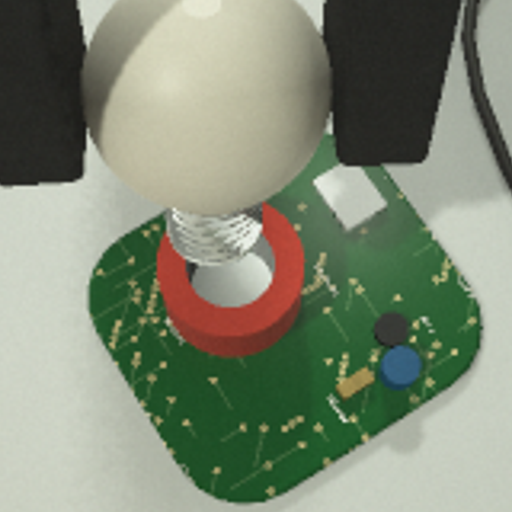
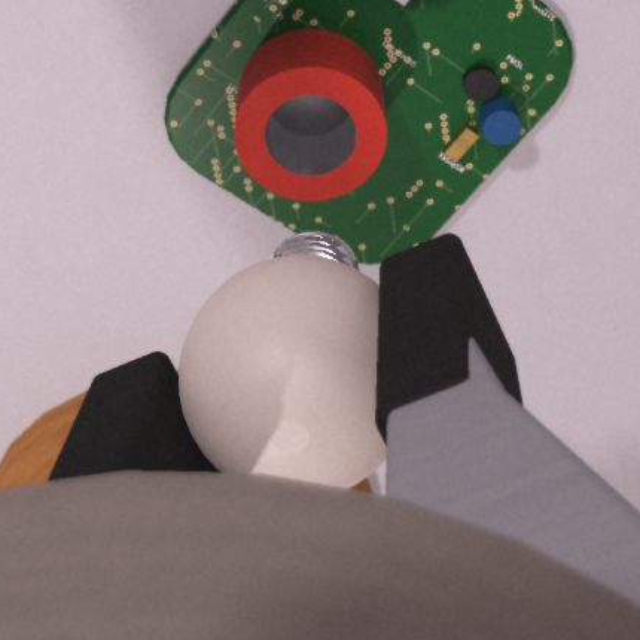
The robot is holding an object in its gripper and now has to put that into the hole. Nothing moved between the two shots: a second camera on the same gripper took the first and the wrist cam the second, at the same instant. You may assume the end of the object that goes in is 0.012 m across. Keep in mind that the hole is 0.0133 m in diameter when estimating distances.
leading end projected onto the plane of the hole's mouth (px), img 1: (222, 292)
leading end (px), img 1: (214, 227)
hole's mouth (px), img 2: (310, 135)
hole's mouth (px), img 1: (230, 264)
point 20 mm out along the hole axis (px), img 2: (310, 209)
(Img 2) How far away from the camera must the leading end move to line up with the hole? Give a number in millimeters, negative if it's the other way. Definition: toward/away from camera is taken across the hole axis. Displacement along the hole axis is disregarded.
-4.5
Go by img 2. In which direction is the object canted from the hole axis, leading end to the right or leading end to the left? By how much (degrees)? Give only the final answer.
right, 4 degrees
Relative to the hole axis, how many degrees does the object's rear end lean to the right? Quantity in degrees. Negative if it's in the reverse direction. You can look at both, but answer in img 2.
-4
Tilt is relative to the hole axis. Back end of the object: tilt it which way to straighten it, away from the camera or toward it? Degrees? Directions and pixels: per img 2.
Away from the camera, 11°
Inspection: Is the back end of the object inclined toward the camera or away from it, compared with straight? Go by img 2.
The back end is inclined 11° toward the camera.
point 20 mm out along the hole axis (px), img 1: (226, 216)
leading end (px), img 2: (314, 272)
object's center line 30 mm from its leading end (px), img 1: (205, 70)
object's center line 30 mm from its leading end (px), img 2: (297, 388)
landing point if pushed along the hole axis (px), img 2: (314, 162)
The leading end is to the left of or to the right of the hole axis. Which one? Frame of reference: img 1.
left
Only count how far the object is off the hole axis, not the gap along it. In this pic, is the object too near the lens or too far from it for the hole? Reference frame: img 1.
Too near
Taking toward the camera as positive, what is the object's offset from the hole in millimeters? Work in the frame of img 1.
4.2 mm
